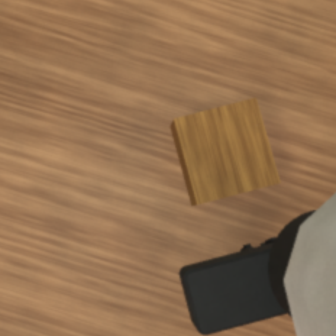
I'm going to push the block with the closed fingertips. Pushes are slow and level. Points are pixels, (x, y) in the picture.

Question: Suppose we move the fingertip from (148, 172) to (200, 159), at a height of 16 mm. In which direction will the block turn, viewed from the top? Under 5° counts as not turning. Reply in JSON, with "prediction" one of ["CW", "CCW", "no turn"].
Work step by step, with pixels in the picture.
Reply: In the picture, it goes mostly right.
The center of mass is at (222, 153).
The push's line passes through the center of mass.
Pushing right, through the center of mass, slides it with almost no turn.
Answer: {"prediction": "no turn"}
